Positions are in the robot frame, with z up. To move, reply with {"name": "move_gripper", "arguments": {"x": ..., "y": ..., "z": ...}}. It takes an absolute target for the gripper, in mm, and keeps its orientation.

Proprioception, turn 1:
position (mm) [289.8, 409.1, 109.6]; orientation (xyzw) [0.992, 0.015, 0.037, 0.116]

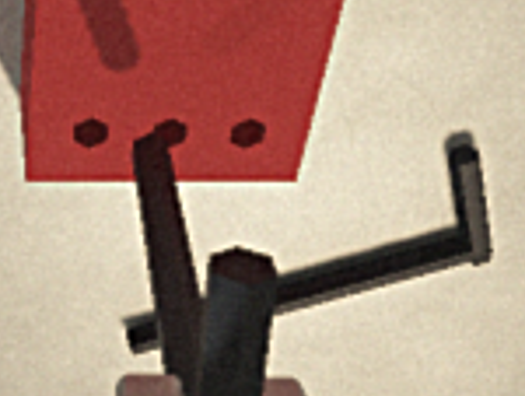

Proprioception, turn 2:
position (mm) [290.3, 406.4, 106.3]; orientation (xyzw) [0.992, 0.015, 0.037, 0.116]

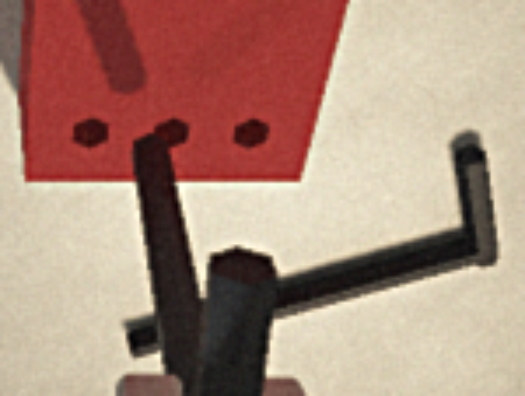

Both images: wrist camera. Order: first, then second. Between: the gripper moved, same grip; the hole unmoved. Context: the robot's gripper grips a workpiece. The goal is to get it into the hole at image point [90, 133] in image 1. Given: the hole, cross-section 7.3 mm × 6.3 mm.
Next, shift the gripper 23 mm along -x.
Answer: {"name": "move_gripper", "arguments": {"x": 267.3, "y": 406.4, "z": 106.3}}

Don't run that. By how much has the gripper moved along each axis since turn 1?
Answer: [0.5, -2.7, -3.3]
